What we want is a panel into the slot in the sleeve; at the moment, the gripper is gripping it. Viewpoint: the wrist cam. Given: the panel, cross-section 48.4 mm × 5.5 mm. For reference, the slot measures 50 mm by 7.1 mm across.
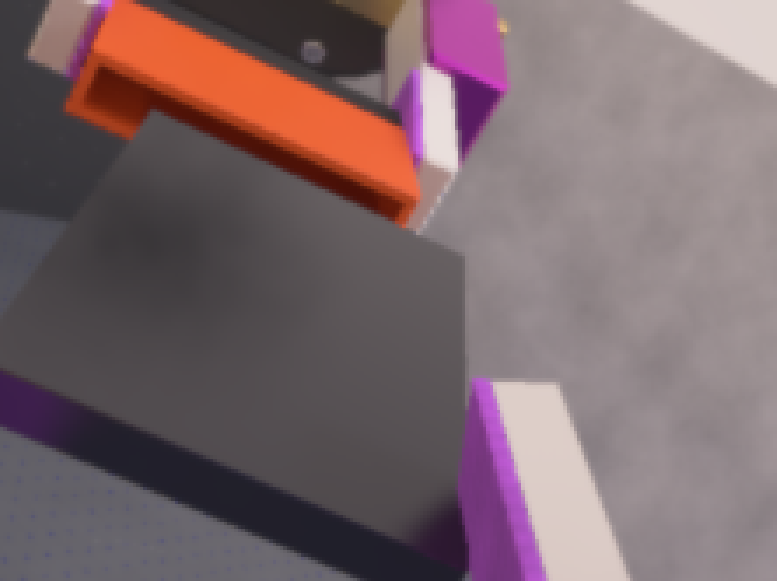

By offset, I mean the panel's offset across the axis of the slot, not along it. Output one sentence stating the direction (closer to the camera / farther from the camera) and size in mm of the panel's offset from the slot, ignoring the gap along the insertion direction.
The panel is 1.5 mm farther from the camera.
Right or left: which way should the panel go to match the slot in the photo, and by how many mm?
Left, 8.3 mm
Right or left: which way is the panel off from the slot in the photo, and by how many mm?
Right, 8.3 mm
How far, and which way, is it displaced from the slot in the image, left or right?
8.3 mm right
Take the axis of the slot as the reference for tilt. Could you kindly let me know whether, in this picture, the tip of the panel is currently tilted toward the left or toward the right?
The tip is tilted toward the right.
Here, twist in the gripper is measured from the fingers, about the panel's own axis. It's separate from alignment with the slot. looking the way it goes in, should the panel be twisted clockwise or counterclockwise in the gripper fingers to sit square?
counterclockwise
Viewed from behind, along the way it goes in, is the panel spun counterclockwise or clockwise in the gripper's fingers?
clockwise
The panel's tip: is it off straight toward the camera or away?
Away, by 1.9°.
